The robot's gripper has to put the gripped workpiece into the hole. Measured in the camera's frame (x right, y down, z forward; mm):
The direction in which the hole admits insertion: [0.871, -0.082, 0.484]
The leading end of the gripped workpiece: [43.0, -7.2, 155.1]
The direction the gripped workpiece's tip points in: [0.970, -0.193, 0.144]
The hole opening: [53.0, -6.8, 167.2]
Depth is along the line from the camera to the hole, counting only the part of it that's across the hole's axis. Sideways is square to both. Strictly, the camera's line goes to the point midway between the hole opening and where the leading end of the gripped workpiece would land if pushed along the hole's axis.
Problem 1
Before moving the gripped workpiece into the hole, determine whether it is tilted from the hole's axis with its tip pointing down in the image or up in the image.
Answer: up
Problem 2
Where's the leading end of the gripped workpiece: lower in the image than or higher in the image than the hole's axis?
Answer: higher
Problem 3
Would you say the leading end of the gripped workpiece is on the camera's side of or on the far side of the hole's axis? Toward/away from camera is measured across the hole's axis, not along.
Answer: camera's side
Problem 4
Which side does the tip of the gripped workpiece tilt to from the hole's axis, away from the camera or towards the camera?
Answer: towards
